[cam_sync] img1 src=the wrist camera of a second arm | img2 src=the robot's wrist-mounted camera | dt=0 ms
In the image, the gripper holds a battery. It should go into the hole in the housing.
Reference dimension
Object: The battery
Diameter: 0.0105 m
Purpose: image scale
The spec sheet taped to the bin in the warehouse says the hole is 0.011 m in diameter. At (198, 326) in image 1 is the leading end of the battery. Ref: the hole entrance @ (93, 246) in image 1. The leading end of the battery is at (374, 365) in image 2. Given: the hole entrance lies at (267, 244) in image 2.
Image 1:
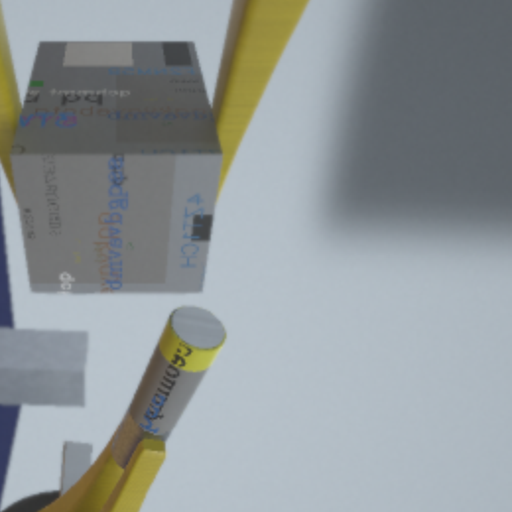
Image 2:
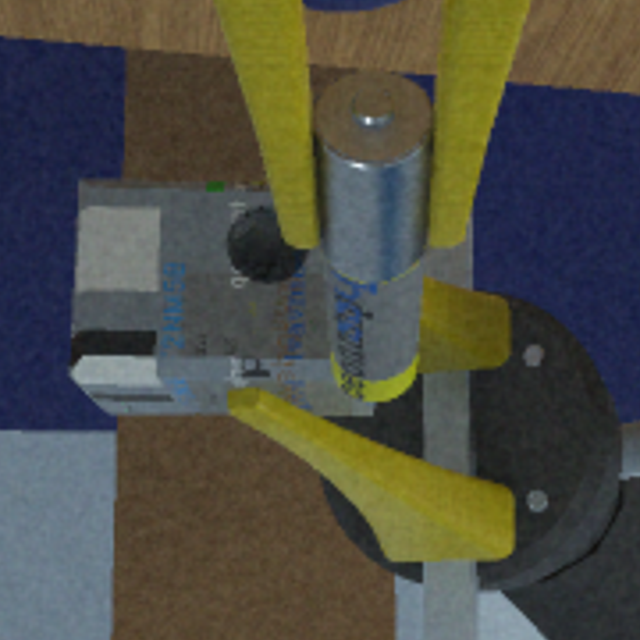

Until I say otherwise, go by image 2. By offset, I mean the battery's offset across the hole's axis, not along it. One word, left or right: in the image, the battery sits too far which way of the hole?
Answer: right
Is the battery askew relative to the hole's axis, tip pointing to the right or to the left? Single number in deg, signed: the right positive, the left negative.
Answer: 2
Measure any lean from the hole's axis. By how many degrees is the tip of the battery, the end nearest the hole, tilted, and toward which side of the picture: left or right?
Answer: 2° to the right
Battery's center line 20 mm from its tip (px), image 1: (163, 393)
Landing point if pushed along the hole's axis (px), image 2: (372, 378)
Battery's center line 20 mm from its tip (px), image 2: (373, 275)
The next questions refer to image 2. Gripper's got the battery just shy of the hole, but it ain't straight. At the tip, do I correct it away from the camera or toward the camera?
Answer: Away
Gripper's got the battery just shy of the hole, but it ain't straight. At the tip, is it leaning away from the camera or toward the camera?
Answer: Toward
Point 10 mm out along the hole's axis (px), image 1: (95, 289)
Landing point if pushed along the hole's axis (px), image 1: (202, 298)
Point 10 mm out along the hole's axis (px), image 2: (262, 213)
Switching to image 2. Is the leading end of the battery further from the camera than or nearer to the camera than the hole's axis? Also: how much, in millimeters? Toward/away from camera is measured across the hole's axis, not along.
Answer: 18.6 mm nearer
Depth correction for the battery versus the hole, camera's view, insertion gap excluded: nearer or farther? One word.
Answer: farther
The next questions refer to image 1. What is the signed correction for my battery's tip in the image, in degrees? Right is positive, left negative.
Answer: -14°
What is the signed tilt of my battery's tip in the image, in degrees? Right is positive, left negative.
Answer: 14°
